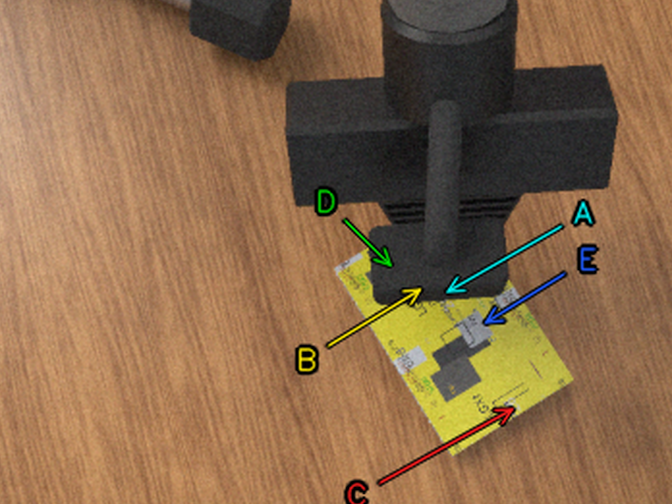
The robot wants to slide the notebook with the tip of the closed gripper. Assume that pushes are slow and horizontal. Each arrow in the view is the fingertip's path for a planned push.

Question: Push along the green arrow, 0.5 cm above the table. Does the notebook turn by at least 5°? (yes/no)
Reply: no
